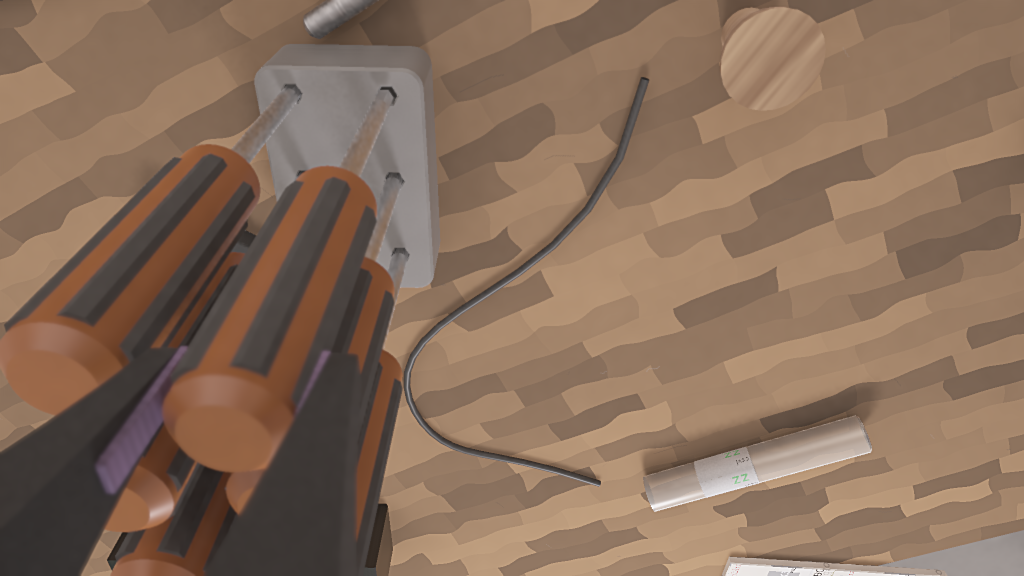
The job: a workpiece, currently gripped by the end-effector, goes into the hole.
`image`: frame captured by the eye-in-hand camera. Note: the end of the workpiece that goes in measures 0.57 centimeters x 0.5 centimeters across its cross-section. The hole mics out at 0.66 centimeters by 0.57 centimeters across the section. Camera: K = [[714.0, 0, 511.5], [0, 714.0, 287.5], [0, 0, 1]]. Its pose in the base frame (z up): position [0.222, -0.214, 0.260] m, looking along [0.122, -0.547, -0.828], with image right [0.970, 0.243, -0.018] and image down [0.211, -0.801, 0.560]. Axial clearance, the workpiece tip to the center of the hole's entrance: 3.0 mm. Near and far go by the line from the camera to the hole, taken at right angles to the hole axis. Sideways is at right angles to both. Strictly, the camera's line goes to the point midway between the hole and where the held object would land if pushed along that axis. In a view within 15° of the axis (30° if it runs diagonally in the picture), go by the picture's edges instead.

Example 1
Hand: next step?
It's lined up and straight, so slide it straight in.
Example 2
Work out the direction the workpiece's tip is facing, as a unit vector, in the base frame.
[0.00, 0.01, -1.00]
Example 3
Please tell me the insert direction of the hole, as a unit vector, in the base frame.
[0.00, 0.00, -1.00]
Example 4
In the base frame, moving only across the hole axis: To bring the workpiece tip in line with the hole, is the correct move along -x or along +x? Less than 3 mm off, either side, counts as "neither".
neither
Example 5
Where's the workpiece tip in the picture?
(384, 97)
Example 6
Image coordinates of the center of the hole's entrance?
(387, 95)
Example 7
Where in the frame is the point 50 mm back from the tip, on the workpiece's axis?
(353, 164)
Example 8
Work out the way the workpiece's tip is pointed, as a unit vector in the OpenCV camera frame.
[0.02, -0.57, 0.82]
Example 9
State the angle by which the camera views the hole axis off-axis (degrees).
22°
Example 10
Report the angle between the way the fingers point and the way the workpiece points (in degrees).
3°
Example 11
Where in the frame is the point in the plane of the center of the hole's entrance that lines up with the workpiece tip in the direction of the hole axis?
(386, 94)
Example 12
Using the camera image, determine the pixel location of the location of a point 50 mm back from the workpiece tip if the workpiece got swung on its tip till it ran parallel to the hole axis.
(352, 162)
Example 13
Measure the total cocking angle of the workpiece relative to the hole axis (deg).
1°
